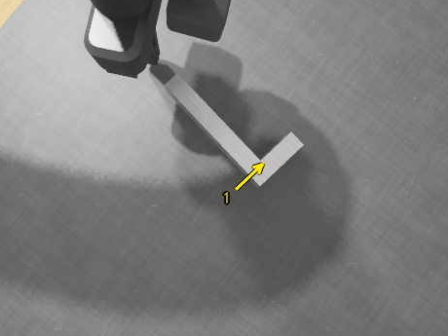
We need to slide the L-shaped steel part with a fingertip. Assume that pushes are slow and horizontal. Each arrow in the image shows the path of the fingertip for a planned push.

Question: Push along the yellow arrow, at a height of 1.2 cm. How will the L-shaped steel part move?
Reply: It slides, and turns counterclockwise by about 20° (seen from above).
